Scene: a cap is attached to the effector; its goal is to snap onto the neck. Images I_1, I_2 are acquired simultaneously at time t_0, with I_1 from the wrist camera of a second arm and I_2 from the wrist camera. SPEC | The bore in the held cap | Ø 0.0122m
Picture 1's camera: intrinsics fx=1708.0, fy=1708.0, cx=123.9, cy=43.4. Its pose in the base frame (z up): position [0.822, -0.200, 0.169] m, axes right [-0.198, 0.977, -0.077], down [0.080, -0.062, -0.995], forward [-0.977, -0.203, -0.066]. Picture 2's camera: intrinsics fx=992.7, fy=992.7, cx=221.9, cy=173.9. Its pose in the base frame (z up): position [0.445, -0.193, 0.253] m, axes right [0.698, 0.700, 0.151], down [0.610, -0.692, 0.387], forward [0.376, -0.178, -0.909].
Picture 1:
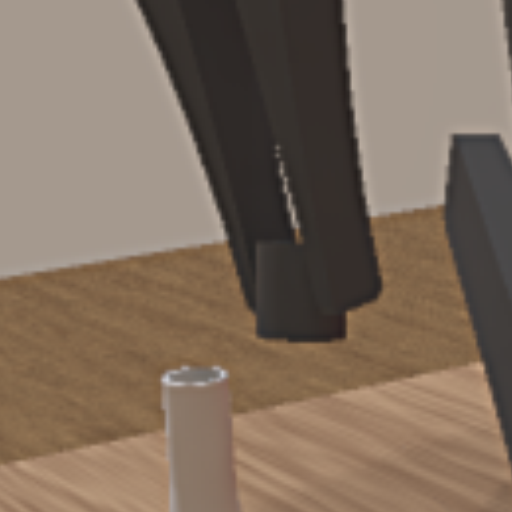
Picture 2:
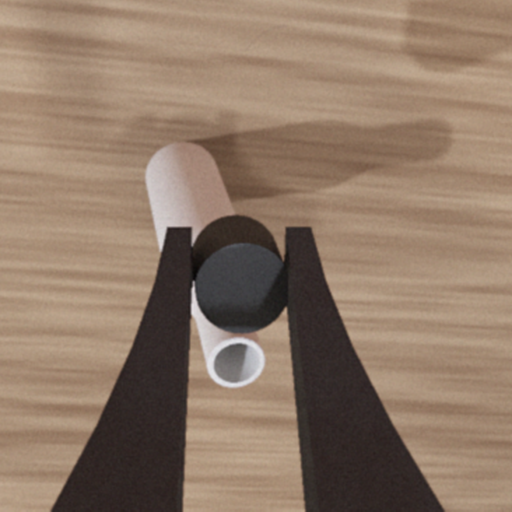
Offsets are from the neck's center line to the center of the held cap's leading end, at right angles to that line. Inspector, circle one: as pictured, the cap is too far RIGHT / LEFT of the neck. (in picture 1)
Right
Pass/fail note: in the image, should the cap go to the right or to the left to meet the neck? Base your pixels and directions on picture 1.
To the left
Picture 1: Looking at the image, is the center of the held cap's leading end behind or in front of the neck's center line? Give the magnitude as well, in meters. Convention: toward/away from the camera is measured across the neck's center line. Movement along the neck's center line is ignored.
behind, 0.0150 m
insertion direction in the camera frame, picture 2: [-0.15, -0.39, 0.91]
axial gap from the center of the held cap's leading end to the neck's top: 0.0015 m
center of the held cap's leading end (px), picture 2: (234, 256)
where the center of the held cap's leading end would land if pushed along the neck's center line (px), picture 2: (233, 252)
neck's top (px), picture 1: (195, 375)
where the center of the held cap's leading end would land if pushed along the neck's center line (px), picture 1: (302, 346)
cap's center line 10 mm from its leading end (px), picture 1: (301, 281)
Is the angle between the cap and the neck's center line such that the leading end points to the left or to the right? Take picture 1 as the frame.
left
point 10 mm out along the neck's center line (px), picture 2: (245, 393)
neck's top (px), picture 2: (236, 363)
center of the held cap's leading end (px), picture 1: (301, 338)
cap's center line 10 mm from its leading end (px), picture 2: (239, 275)
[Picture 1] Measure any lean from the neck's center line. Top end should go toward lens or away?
toward
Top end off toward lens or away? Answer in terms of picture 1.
away
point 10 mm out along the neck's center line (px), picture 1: (190, 317)
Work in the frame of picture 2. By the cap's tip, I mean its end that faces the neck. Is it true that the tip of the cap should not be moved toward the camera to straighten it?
No
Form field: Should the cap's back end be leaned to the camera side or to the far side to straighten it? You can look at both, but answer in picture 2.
The back end should be leaned 10° to the far side.
